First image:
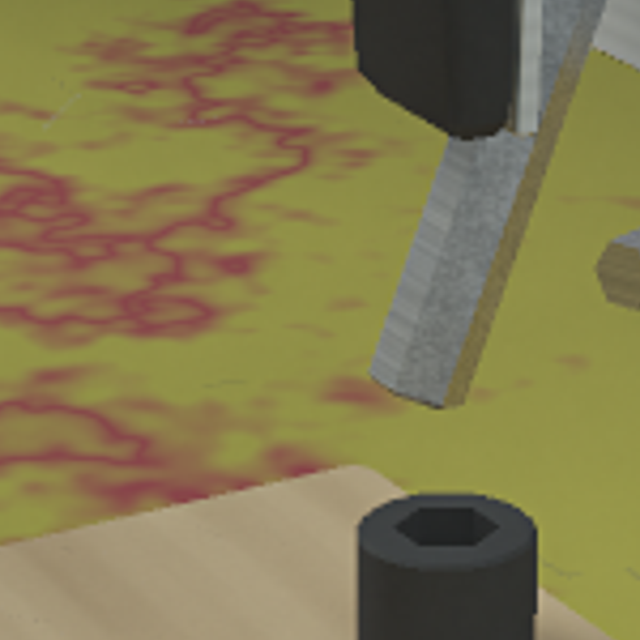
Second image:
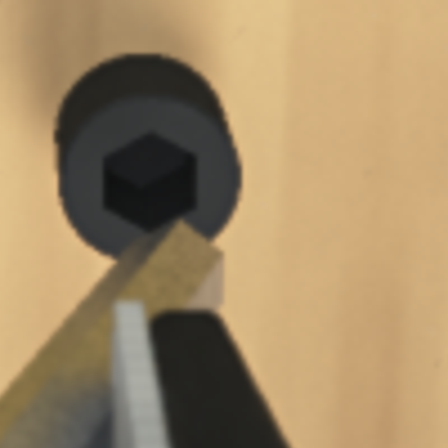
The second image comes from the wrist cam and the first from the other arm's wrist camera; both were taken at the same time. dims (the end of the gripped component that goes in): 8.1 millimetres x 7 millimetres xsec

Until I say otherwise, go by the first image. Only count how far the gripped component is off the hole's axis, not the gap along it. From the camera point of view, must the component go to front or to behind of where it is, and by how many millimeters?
To front, 1.5 mm
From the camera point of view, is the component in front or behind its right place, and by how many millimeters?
Behind, 1.5 mm
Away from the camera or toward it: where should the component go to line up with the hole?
Toward it
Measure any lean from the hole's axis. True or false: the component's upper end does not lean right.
false
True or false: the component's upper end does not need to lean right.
true
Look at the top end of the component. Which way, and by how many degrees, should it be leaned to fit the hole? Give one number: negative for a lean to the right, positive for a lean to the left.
+19°
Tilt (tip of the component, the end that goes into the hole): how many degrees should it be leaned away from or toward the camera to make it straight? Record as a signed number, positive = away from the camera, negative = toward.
10°
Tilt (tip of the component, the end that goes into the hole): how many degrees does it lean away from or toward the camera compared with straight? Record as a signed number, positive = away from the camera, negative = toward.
-10°
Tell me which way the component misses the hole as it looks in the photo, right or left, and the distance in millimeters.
Left, 2.6 millimeters
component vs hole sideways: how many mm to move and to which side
2.6 mm, right
